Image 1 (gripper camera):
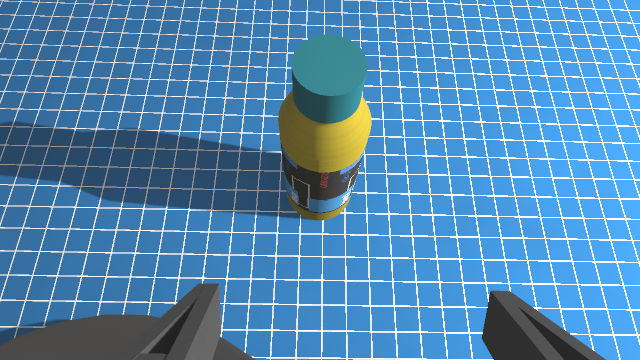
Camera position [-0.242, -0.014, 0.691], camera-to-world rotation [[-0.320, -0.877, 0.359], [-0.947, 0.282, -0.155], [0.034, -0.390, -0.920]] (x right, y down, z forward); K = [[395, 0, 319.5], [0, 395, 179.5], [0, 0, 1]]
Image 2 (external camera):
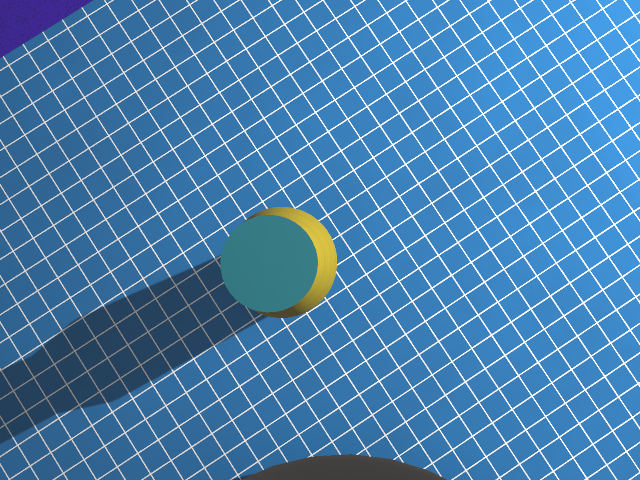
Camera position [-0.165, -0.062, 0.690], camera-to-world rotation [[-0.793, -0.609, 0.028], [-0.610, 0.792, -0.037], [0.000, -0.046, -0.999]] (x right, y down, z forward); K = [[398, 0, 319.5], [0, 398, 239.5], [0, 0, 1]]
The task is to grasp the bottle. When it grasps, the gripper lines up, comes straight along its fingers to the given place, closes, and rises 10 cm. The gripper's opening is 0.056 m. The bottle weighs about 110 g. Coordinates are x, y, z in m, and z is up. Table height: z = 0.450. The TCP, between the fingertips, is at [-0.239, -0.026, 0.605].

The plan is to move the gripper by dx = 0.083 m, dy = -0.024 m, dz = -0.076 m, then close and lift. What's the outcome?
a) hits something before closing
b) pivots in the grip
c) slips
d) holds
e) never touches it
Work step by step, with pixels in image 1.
Open fingertips: [261, 130] and [380, 135]
Their height above the table: 0.079 m
Way in: clear.
The fingers overlap it by 0.026 m from their tips.
Width at the pads: 0.042 m
Once gripped, the pads press on it head-on.
Weight: about 110 g
Center of mass: [322, 151]
The pads can hold that.
Answer: d
